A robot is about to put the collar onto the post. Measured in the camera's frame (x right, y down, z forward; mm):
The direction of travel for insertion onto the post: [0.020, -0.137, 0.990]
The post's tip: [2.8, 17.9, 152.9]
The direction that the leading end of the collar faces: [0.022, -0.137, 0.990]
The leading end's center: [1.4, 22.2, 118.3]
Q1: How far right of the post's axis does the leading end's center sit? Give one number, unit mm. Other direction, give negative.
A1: -0.7
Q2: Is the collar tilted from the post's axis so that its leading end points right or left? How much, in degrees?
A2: 0°
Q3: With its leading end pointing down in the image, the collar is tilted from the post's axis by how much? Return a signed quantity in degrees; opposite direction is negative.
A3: 0
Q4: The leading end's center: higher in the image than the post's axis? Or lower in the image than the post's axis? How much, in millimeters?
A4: 0.4 mm higher
